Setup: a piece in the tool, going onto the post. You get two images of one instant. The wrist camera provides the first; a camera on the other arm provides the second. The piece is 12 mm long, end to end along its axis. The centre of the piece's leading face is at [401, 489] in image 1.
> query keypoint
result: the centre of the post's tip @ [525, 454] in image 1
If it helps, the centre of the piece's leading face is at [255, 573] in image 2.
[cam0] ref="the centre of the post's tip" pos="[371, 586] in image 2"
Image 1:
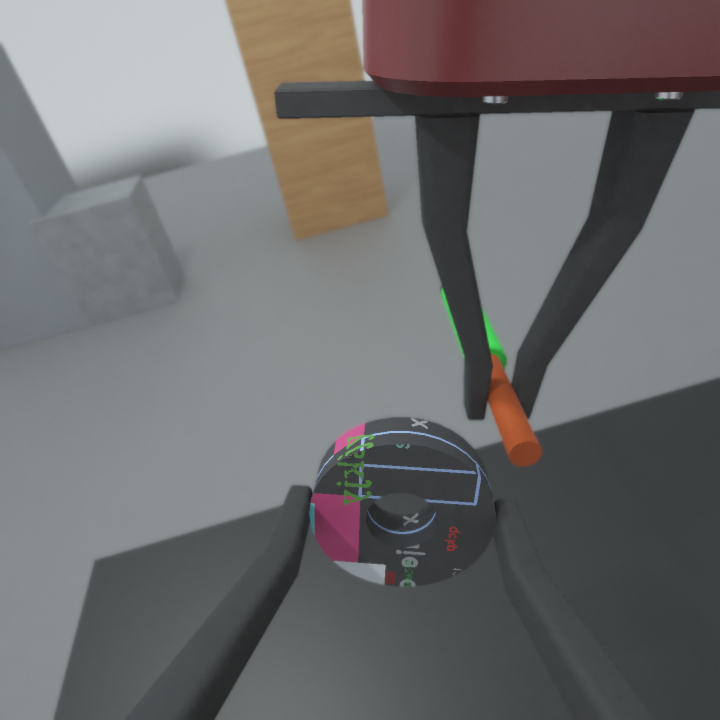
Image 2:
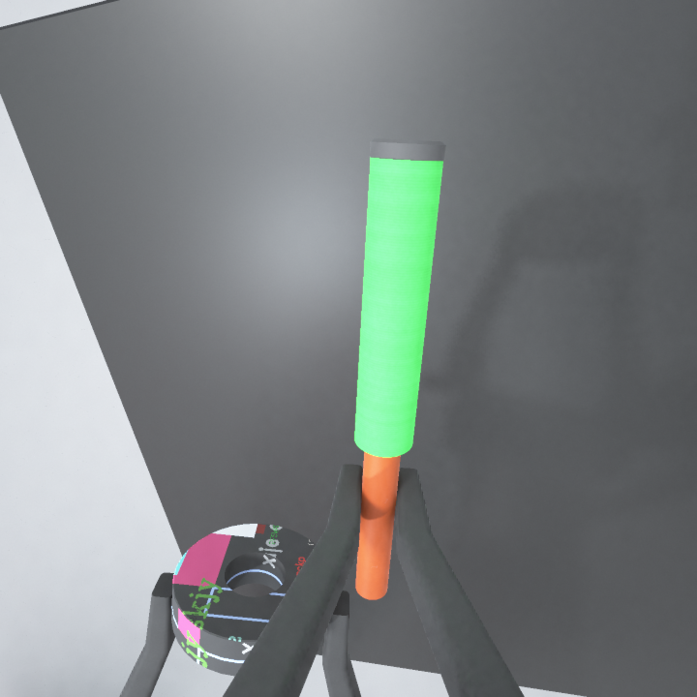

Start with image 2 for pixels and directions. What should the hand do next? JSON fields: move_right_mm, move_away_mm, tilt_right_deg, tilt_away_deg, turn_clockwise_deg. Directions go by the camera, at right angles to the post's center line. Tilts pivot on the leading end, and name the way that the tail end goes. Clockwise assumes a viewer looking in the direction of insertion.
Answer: {"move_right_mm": 33.5, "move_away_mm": -10.1, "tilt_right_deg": 5, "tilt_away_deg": 5, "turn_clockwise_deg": 0}
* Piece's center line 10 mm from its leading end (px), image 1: [401, 515]
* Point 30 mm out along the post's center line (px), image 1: [562, 543]
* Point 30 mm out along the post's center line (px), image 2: [365, 660]
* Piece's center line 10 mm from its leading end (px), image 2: [253, 600]
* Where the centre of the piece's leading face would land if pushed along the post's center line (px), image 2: [254, 559]
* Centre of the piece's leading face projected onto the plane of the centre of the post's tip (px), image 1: [399, 474]
